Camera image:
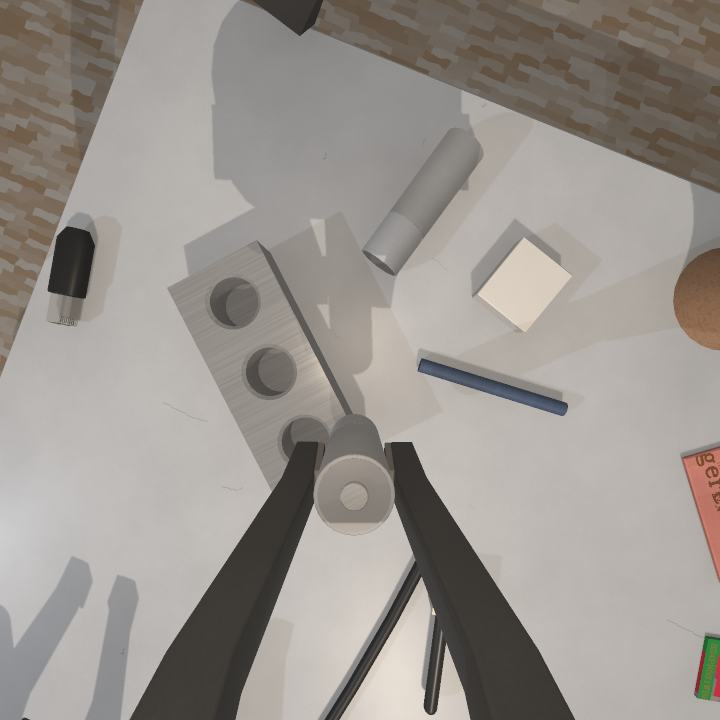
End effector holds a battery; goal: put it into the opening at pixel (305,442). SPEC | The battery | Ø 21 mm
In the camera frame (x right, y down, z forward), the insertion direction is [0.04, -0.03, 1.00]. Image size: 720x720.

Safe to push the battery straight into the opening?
No. Tilt the battery's back end 3° to the left, pivoting on its leading end. Shift the battery 23.4 mm to the left and 4.7 mm toward the bottom of the picture. Then push it straight in.
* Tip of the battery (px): (354, 438)
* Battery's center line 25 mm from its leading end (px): (354, 452)
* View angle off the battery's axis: 12°
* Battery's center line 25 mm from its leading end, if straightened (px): (351, 453)
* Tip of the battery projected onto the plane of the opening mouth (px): (355, 432)
